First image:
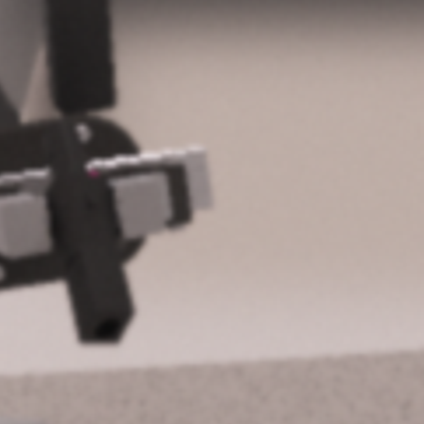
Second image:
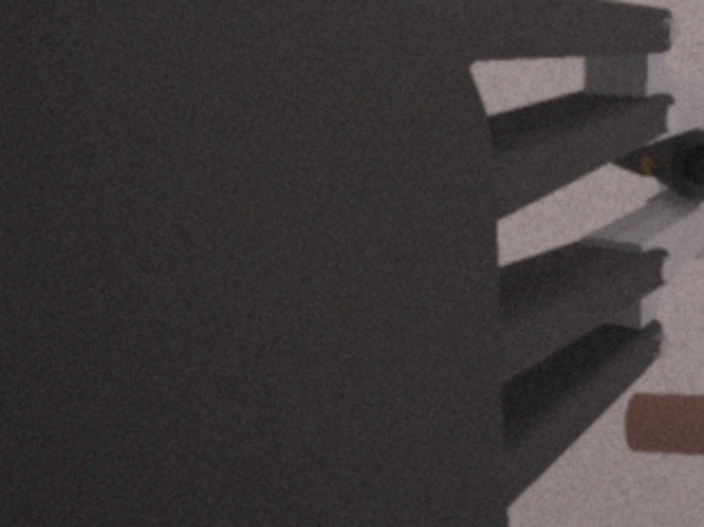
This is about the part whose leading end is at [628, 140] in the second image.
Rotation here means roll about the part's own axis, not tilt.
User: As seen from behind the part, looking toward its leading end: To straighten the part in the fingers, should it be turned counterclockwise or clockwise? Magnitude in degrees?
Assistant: Clockwise, 18 degrees
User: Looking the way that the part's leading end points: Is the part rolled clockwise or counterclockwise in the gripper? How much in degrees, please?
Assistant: Counterclockwise, 18 degrees
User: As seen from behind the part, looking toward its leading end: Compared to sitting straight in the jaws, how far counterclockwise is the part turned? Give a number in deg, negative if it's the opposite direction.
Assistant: 18
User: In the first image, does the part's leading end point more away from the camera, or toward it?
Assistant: Toward
